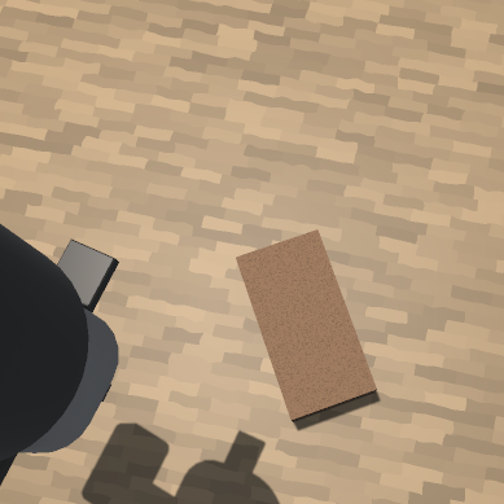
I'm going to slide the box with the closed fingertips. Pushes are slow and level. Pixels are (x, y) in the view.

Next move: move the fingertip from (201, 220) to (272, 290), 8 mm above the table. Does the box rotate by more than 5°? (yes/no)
no
